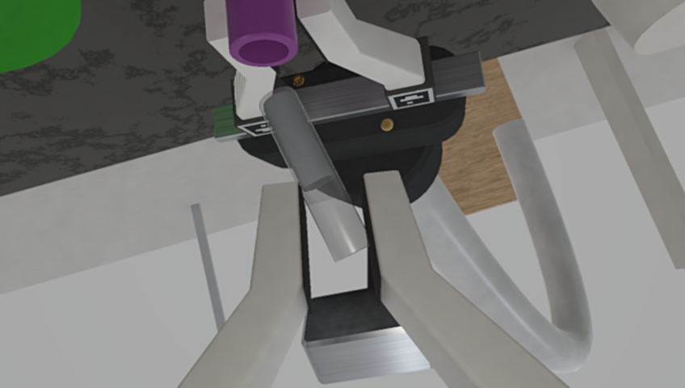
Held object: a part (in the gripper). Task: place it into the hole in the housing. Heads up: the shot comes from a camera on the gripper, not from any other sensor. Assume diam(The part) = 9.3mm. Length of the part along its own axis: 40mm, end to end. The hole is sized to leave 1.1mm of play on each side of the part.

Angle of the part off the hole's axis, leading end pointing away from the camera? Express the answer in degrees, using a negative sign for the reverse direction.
4
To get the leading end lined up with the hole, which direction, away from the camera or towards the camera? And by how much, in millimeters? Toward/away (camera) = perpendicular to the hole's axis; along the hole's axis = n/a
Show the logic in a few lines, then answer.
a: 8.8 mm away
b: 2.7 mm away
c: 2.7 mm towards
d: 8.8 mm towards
Leading end at [276, 97], hole at [264, 52]
Gap along the axis ≈ 9.9 mm
Pushed straight in, it lands at [272, 57]
Its miss has a component of 5.5 px away from the camera
Scale that way ≈ 2.05 px/mm
Offset = 5.5 / 2.05 = 2.7 mm
So: c
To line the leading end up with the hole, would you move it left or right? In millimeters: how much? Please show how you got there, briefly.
Leading end at [276, 97], hole at [264, 52]
Gap along the axis ≈ 9.9 mm
Pushed straight in, it lands at [272, 57]
Its miss has a component of 7.8 px right
Scale that way ≈ 4.34 px/mm
Offset = 7.8 / 4.34 = 1.8 mm
So: 1.8 mm left
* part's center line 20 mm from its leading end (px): [313, 172]
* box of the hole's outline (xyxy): [238, 39, 289, 63]
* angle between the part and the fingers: 35 deg
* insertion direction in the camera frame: [-0.11, -0.98, 0.16]
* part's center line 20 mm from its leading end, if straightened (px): [283, 181]
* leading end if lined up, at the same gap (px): [267, 93]
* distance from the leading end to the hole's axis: 3.2 mm
